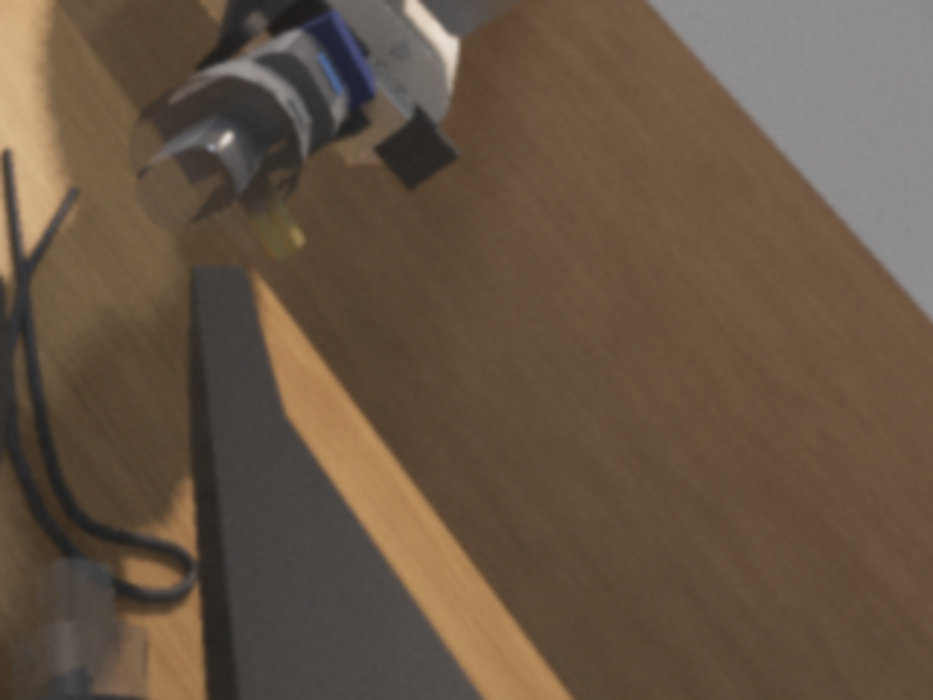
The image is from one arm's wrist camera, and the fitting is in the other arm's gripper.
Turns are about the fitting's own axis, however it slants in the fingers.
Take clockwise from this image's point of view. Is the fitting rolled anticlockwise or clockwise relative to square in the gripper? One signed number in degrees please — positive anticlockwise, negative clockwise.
-13
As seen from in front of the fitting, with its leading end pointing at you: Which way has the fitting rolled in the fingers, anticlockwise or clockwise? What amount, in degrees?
clockwise, 13°
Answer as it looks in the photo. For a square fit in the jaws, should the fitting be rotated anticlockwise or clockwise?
anticlockwise
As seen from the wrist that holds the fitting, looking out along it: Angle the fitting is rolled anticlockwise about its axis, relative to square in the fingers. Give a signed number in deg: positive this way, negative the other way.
13
